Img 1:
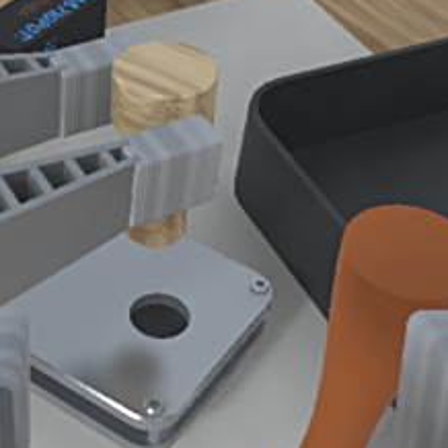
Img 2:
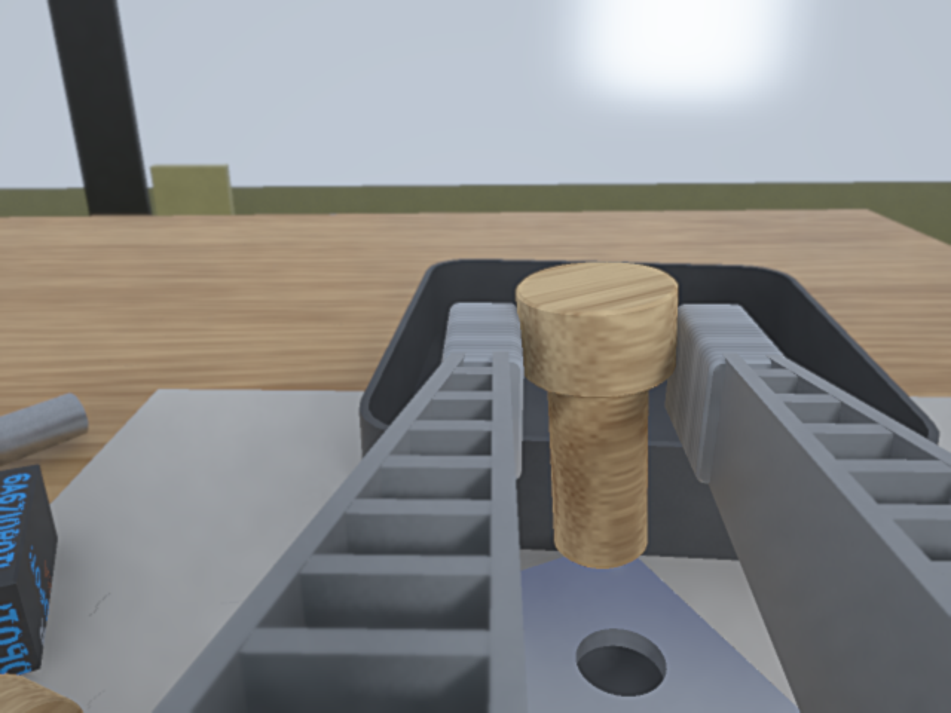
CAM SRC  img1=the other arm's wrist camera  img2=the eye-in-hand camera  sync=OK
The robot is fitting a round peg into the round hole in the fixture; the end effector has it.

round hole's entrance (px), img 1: [159, 315]
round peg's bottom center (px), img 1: [154, 229]
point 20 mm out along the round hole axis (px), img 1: [166, 265]
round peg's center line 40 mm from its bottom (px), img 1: [163, 97]
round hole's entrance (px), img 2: [620, 660]
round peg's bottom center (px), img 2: [600, 542]
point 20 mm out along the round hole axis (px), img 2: [628, 576]
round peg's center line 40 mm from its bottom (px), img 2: [596, 332]
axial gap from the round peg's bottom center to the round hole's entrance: 29 mm
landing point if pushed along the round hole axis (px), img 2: [591, 665]
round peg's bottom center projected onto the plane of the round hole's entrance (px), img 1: [145, 303]
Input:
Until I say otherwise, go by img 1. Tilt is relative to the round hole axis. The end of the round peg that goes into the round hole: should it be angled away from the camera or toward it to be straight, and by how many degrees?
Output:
Away from the camera, 3°
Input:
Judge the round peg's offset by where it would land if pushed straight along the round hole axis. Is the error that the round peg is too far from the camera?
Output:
Yes
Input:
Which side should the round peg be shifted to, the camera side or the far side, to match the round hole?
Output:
The camera side, 4 mm.
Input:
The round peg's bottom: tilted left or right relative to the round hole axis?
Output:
right
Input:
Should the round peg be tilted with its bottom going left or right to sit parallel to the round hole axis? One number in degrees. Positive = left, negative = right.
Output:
+3
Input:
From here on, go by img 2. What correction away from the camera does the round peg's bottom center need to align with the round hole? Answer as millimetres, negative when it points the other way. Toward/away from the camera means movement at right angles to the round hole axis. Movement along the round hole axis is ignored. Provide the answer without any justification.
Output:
+2
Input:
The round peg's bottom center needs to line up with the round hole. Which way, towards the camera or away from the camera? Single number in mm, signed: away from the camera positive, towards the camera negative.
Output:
+2
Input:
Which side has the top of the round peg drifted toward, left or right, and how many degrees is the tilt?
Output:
Left, 4°
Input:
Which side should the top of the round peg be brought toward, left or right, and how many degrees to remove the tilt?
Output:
Right, 4°
